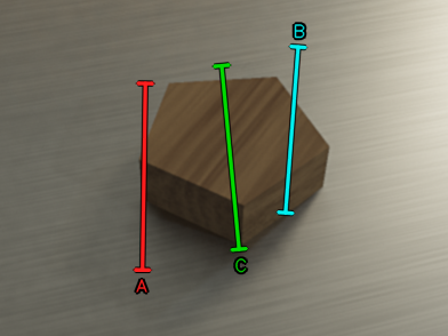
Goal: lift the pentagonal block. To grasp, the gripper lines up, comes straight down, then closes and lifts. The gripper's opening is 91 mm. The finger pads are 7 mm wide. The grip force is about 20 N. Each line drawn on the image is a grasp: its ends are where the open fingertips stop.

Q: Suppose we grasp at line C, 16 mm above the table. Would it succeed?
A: Yes.
